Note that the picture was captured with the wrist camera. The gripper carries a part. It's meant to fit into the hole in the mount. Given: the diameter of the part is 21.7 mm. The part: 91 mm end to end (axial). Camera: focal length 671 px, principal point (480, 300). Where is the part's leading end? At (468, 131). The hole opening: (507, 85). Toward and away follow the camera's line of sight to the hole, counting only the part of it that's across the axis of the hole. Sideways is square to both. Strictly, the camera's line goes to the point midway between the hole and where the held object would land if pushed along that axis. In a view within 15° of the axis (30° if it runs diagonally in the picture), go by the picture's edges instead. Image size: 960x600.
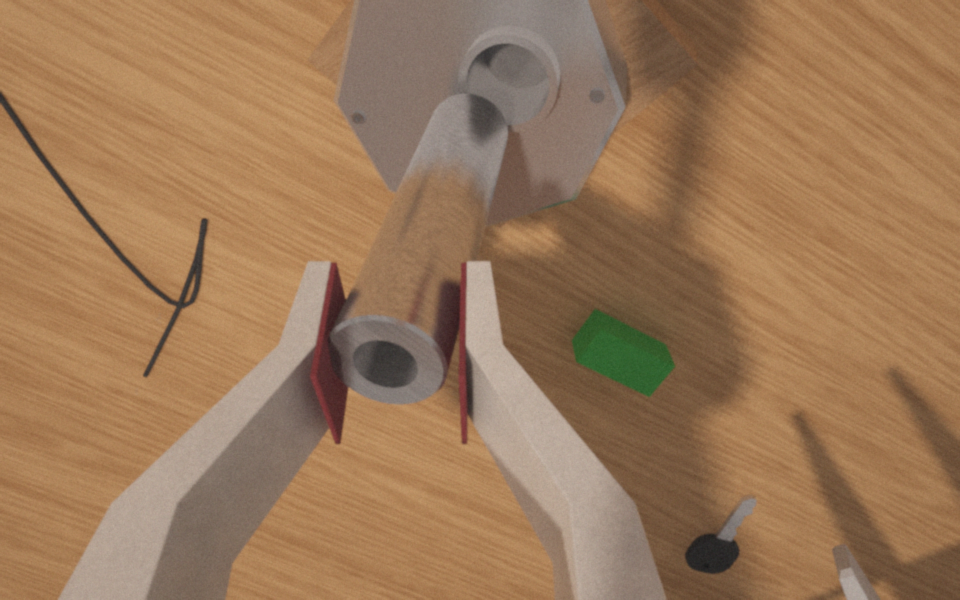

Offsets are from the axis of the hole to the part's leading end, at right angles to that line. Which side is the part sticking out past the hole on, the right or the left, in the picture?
left
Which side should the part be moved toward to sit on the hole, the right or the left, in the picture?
right
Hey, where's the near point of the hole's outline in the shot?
(523, 47)
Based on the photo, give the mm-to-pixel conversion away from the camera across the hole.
3.6
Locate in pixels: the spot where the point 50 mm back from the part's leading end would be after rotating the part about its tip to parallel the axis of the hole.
(425, 232)
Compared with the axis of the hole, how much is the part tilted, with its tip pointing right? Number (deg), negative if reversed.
-1.7
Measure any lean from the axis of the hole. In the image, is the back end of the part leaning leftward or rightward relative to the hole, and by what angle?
Rightward, 1.7°
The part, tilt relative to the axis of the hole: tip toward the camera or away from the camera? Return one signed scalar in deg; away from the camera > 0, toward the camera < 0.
0.7
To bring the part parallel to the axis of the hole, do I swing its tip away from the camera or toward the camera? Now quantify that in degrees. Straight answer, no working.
toward, 0.7°
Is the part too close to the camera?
No.
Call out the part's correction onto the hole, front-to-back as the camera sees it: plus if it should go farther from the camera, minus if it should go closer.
-13.9 mm
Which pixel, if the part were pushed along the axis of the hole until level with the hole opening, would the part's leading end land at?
(472, 122)
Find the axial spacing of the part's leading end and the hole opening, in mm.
5.8 mm
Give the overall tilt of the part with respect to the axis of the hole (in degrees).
1.9°
